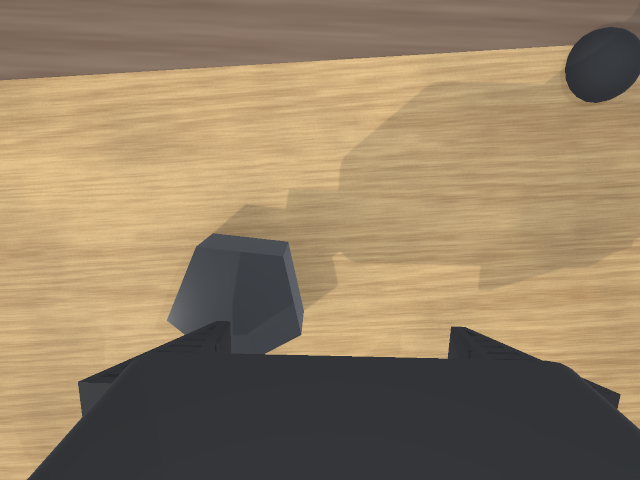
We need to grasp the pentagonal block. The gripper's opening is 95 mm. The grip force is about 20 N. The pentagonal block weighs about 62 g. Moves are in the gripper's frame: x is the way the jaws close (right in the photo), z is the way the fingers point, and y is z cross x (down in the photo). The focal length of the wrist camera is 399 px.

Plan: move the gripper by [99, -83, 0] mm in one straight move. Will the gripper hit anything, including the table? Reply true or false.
false
